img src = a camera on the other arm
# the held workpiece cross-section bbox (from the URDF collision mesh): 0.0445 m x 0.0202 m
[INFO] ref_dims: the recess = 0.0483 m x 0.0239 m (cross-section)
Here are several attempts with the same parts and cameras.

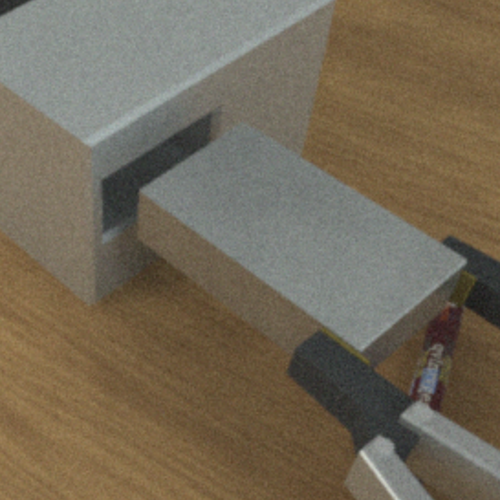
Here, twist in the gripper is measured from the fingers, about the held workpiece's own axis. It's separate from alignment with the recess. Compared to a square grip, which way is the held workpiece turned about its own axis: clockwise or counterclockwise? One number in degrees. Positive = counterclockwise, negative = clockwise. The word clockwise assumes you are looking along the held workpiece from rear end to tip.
6
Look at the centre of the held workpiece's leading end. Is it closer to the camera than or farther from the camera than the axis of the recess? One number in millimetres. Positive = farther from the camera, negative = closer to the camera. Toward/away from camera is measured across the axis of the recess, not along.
-4.4
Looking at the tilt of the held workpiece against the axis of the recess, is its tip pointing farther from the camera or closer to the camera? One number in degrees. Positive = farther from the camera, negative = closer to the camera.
0
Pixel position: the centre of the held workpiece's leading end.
(189, 179)
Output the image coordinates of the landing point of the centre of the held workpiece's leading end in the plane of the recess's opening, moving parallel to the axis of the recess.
(162, 161)
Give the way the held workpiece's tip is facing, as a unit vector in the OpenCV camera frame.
[-0.64, -0.60, 0.48]
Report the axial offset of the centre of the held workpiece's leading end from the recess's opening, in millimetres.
11.8 mm

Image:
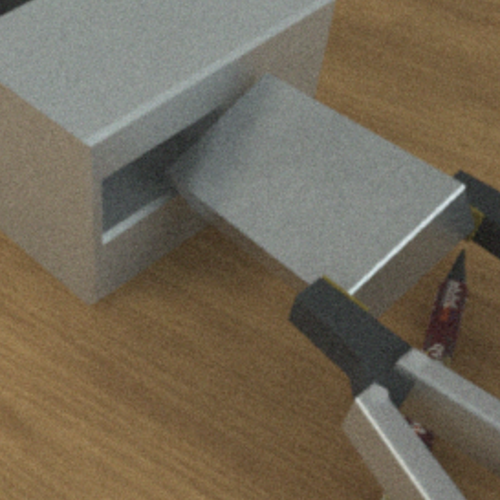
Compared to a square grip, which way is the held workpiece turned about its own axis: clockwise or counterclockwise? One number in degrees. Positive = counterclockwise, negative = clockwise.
25
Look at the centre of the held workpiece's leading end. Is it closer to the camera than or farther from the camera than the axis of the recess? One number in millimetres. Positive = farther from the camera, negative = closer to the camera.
15.1
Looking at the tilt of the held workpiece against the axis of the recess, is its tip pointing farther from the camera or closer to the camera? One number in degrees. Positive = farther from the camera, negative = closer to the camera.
14
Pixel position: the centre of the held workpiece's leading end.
(225, 141)
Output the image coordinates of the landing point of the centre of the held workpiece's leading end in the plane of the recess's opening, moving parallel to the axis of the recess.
(216, 135)
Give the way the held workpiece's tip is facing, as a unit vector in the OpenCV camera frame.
[-0.48, -0.59, 0.65]
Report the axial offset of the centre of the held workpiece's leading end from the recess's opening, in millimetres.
4.1 mm

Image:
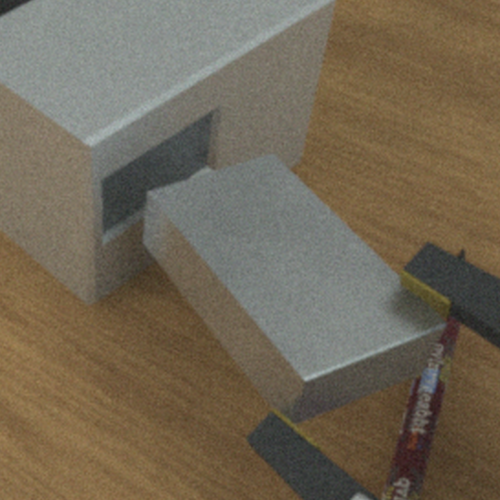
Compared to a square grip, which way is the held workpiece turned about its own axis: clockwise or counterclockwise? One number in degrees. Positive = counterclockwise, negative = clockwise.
-29
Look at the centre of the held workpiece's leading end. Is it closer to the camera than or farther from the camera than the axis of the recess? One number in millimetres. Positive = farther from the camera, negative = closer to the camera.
0.7
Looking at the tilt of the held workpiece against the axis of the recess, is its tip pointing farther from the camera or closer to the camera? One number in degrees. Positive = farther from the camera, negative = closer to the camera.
12
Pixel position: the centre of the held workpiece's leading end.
(206, 197)
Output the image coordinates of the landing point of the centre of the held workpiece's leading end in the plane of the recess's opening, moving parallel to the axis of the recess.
(167, 169)
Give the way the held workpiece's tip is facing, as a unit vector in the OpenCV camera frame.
[-0.41, -0.69, 0.59]
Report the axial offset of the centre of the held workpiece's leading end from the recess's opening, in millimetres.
17.6 mm

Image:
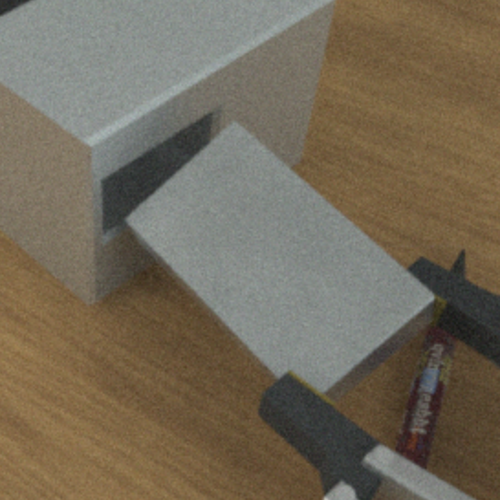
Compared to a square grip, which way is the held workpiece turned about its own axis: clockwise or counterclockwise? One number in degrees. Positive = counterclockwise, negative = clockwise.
25
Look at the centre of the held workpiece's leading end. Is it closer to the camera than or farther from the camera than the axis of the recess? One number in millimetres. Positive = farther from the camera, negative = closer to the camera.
-2.0
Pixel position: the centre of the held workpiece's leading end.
(185, 184)
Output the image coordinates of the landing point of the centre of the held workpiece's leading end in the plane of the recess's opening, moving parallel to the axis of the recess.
(162, 168)
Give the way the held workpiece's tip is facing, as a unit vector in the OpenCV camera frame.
[-0.57, -0.70, 0.43]
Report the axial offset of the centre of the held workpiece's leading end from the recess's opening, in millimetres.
10.3 mm

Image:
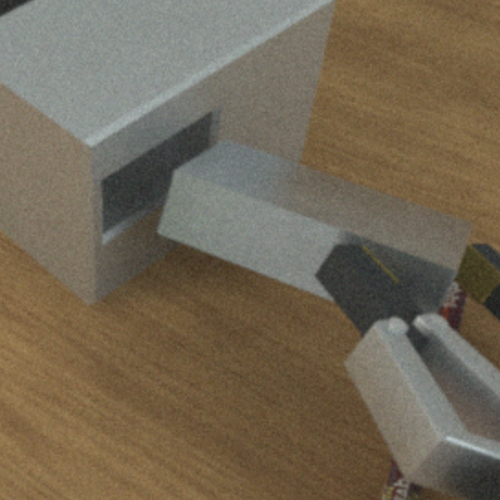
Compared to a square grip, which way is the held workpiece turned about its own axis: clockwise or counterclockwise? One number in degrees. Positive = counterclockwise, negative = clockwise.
4
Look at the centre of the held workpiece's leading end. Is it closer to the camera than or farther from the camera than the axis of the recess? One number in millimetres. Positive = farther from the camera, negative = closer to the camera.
-3.3
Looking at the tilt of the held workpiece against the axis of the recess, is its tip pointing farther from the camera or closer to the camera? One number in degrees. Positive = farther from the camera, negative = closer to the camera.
-14
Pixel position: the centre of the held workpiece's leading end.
(191, 183)
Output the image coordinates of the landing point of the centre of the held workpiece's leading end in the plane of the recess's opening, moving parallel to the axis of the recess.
(163, 163)
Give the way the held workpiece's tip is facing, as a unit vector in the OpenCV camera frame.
[-0.86, -0.40, 0.31]
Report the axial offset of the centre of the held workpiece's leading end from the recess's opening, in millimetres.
12.6 mm

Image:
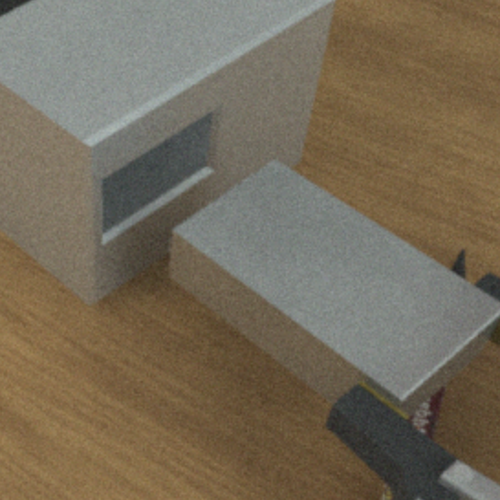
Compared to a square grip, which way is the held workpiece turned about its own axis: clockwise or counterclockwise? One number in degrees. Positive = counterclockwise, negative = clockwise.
0
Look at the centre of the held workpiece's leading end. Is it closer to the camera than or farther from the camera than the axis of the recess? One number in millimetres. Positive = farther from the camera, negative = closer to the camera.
0.0
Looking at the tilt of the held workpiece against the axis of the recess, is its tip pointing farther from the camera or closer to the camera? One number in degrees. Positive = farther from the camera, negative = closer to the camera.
0
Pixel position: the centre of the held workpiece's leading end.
(220, 216)
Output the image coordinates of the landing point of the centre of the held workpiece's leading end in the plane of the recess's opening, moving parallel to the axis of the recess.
(161, 175)
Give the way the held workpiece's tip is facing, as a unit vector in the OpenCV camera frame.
[-0.64, -0.60, 0.48]
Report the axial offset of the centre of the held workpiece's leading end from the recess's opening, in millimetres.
26.3 mm

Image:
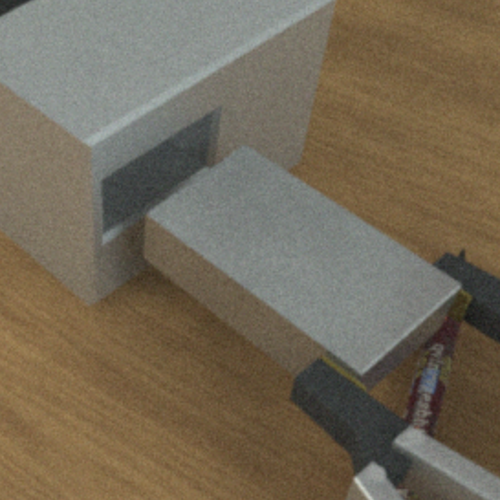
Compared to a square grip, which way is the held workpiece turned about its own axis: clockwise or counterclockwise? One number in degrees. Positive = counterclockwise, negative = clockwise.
0
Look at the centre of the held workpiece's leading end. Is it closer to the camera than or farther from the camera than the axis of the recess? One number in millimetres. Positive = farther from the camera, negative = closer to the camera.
4.6
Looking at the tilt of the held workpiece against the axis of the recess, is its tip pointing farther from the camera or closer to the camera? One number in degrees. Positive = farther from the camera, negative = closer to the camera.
-1
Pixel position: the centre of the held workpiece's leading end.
(193, 200)
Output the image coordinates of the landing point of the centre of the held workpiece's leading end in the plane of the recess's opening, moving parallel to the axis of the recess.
(166, 181)
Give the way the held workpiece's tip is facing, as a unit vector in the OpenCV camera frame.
[-0.65, -0.60, 0.46]
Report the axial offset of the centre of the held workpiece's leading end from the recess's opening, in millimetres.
12.4 mm

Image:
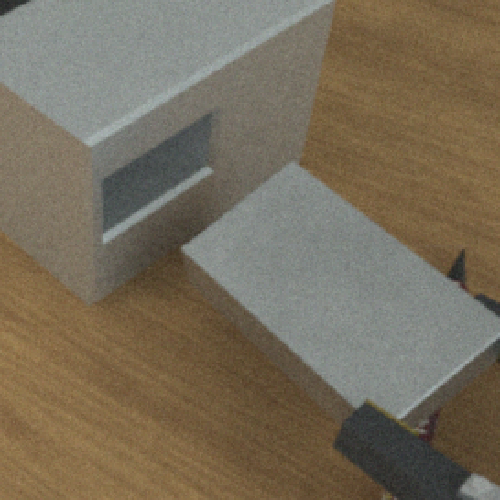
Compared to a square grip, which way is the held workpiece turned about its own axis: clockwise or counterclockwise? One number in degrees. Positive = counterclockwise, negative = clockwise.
22
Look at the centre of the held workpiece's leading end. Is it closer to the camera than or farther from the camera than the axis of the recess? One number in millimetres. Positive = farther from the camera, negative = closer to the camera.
6.8
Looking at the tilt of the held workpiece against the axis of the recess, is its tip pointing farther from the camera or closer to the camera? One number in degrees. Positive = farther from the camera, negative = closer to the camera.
3
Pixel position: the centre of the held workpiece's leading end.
(238, 222)
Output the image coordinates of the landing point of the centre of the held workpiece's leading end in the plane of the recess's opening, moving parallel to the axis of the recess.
(173, 177)
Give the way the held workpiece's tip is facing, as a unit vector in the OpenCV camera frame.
[-0.57, -0.65, 0.50]
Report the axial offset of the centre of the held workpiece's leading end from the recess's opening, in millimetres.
29.2 mm
